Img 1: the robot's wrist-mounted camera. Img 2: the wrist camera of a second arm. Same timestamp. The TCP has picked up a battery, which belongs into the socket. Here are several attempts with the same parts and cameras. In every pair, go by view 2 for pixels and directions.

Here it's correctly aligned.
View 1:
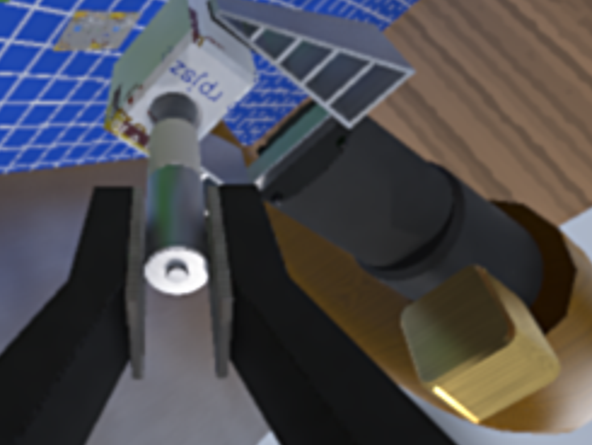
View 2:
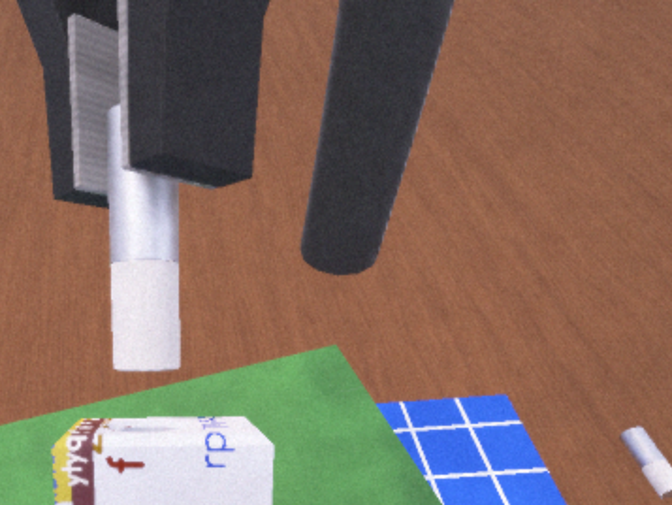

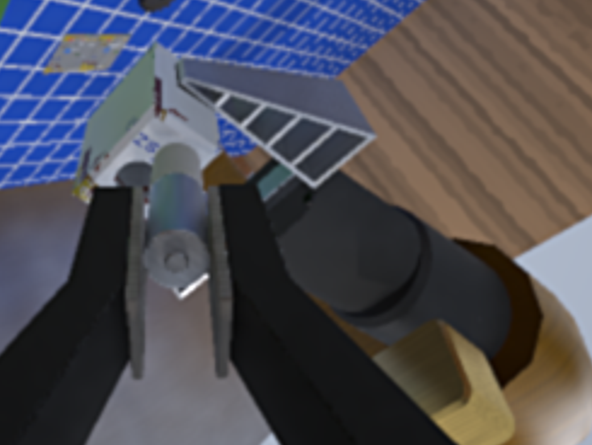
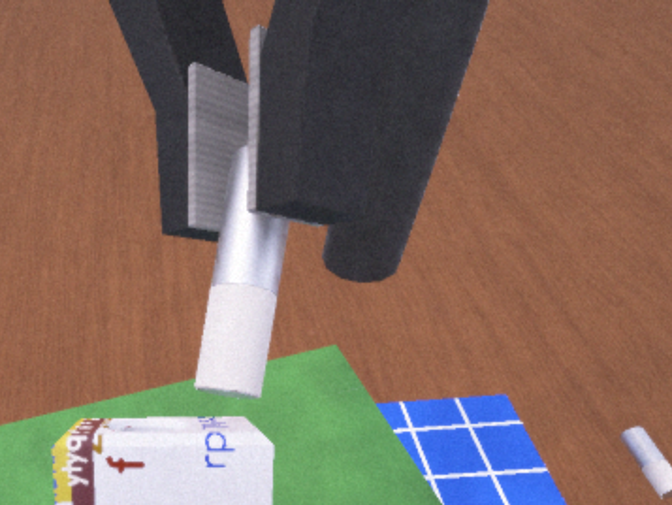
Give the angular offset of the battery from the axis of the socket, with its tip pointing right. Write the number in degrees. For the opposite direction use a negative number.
-9
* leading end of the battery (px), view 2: [226, 394]

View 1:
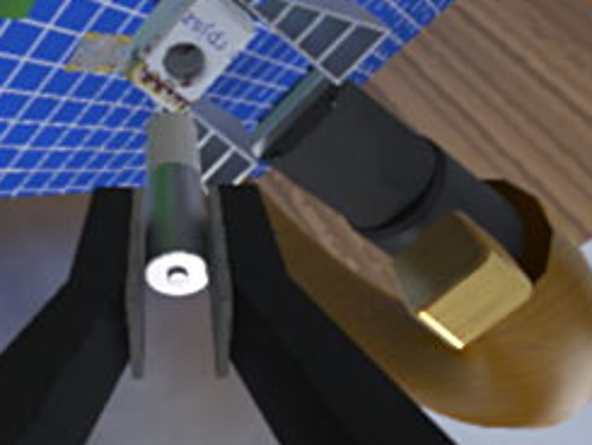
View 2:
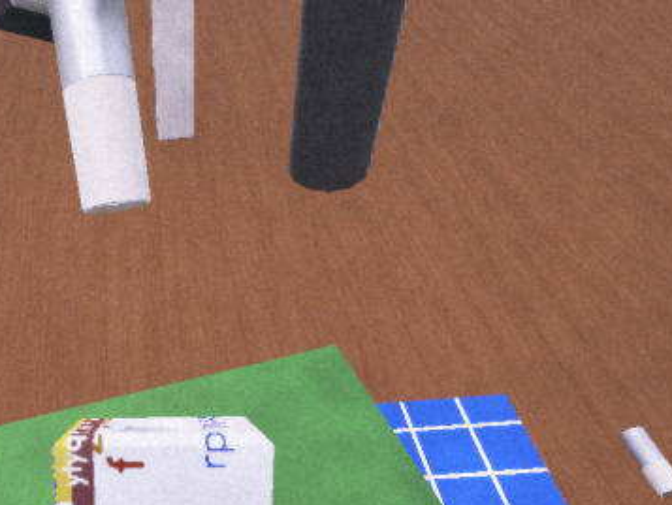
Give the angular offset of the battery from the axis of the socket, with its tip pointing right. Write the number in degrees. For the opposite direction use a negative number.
8
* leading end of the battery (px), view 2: [117, 207]

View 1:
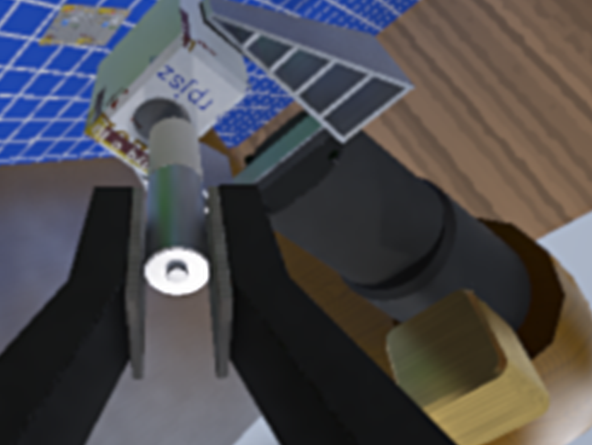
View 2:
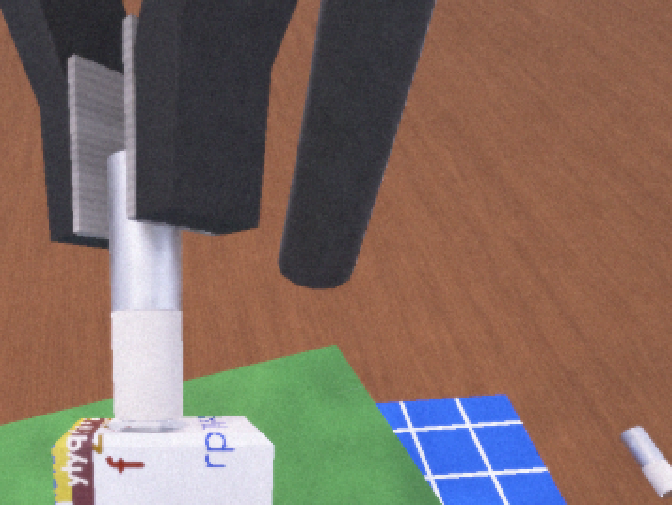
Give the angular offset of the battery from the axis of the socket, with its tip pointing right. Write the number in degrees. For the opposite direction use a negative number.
0
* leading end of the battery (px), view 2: [148, 417]

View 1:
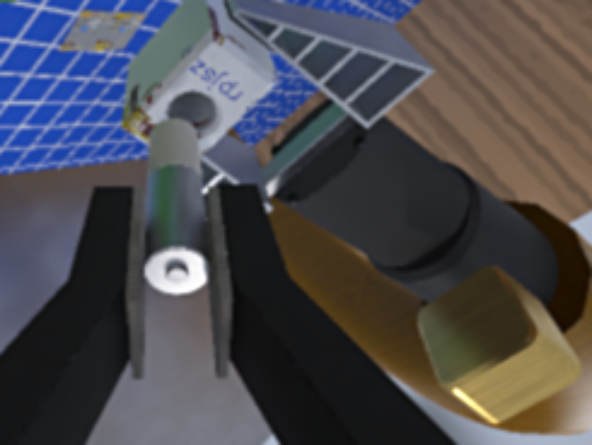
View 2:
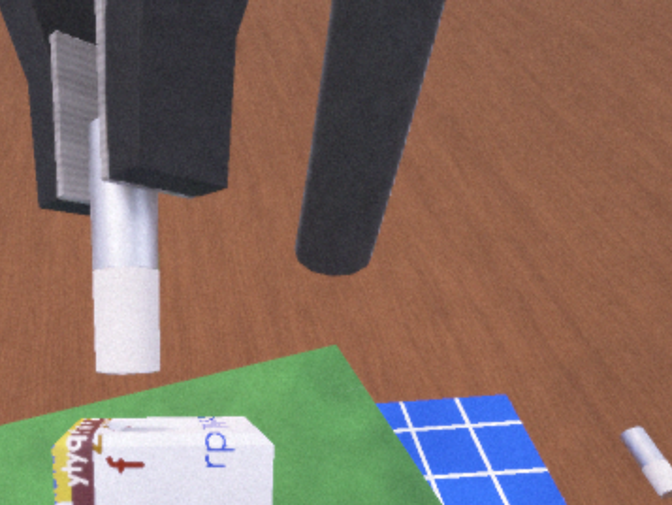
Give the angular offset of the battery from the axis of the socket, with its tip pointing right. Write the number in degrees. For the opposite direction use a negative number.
0
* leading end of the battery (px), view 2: [128, 372]
